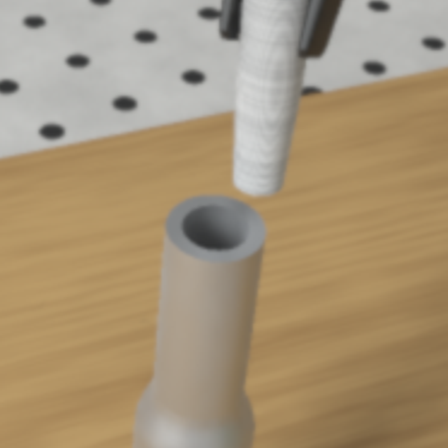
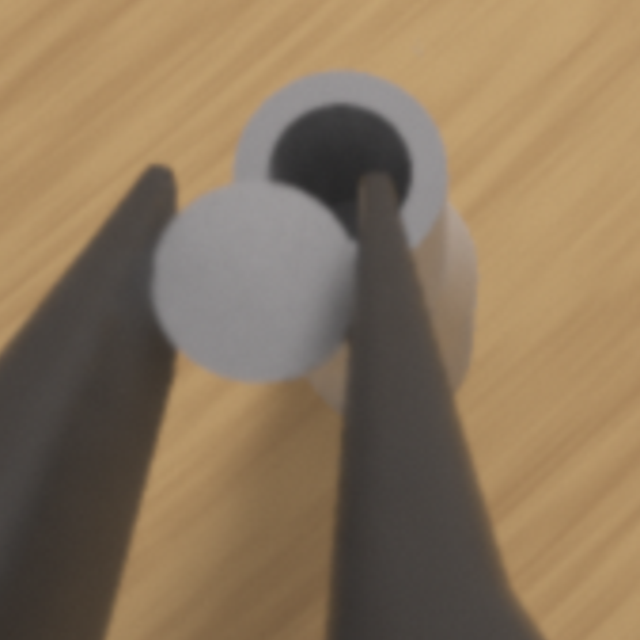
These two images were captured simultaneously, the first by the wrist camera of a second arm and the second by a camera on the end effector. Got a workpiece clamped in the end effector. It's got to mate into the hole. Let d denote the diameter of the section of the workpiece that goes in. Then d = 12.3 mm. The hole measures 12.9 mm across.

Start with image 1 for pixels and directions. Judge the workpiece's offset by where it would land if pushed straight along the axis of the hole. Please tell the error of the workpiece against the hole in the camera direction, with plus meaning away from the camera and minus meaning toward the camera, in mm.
+12 mm

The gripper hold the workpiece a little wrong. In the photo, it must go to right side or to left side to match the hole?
Left side

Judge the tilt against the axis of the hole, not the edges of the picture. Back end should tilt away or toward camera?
toward

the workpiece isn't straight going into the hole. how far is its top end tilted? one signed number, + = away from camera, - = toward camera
+6°

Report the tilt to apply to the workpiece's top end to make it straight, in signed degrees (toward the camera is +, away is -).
+6°
